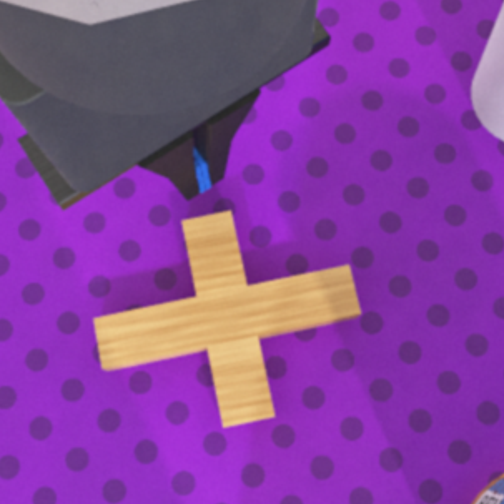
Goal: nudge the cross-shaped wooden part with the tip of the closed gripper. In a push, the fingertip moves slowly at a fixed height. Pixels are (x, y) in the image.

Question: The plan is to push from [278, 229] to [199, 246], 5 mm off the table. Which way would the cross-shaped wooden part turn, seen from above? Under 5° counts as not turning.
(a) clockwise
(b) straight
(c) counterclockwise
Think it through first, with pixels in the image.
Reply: In the image, it goes mostly left.
The center of mass is at [227, 318].
The push's line passes above the center of mass.
Pushing left, above the center of mass, turns it counterclockwise.
Answer: c
